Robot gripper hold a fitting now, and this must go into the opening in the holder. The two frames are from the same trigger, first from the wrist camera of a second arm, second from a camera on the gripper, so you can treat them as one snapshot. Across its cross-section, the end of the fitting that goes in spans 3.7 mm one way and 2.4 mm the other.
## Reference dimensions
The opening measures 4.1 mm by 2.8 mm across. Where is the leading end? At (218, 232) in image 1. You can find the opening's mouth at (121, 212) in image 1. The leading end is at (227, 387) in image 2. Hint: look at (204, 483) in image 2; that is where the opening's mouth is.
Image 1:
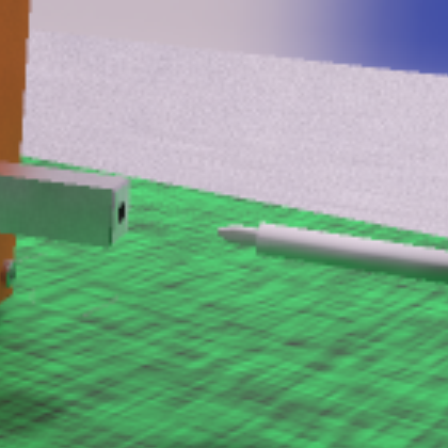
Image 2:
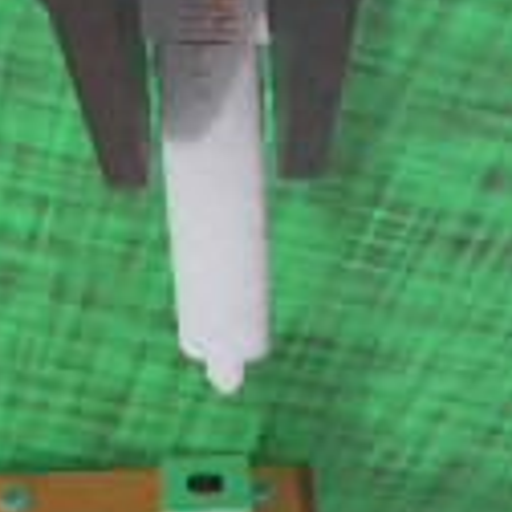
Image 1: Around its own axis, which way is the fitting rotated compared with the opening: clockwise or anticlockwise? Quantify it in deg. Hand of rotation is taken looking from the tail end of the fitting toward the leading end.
Hard to tell from this view: somewhere between 18° clockwise and 12° anticlockwise. A closer look or another angle would help.
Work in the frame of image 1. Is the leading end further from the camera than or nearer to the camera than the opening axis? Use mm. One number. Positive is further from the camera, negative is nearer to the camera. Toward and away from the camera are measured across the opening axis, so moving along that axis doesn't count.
-2.3
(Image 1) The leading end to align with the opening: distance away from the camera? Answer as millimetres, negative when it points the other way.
2.3
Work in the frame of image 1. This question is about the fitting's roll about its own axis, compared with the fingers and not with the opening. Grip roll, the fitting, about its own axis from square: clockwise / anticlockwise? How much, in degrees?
Hard to tell from this view: somewhere between 25° clockwise and 5° anticlockwise. I'd look again from closer, or from another side.
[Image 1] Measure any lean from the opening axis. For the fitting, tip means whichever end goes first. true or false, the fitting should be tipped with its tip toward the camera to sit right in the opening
false
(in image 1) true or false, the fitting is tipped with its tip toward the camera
true
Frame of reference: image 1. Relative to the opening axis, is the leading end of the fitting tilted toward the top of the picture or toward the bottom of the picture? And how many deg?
1° up
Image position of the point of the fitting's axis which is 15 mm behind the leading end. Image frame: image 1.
(329, 249)
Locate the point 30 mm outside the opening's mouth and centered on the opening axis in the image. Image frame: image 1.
(335, 240)
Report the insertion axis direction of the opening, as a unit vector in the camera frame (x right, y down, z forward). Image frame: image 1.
[-0.94, -0.09, 0.32]
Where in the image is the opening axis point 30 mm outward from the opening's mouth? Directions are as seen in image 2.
(200, 274)
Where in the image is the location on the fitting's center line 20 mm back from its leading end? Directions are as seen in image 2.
(218, 228)
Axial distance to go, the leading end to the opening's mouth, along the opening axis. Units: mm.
14.5 mm
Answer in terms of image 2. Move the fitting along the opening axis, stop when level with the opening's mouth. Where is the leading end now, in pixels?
(227, 479)
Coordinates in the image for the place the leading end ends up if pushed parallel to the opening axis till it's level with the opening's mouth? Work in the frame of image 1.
(117, 218)
